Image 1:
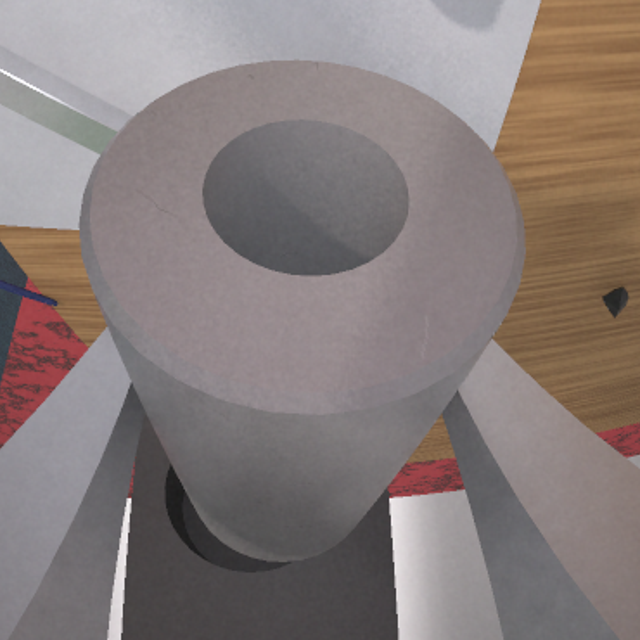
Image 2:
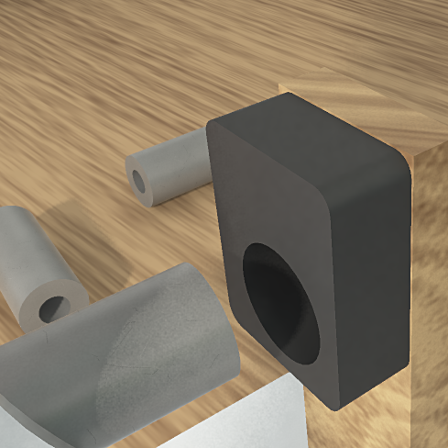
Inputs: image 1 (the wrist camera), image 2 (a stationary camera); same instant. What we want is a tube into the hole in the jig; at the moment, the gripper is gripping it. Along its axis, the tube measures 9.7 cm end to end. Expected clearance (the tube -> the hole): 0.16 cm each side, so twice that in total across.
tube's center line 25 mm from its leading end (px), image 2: (135, 356)

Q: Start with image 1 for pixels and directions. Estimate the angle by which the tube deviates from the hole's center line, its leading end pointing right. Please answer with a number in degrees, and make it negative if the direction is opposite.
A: -3

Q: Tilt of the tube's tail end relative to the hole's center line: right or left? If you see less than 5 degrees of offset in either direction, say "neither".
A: neither
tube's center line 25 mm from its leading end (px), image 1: (283, 443)
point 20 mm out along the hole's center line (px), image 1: (242, 475)
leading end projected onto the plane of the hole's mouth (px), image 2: (264, 290)
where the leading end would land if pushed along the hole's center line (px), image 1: (283, 493)
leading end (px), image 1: (280, 476)
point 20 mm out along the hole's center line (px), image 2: (227, 331)
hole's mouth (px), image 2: (279, 304)
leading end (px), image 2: (208, 319)

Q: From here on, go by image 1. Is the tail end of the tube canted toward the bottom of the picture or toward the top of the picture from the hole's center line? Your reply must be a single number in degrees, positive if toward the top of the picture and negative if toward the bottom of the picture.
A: 2

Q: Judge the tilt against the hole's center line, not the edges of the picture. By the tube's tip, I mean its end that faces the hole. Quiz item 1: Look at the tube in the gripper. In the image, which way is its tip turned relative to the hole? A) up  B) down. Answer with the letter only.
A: B

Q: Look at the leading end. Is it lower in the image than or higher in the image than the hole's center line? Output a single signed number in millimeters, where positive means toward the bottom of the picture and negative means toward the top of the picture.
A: 0.2

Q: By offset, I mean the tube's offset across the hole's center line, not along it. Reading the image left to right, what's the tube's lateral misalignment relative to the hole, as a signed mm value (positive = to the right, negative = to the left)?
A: +8.4 mm

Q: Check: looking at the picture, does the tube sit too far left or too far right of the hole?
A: Too far right
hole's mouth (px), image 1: (249, 491)
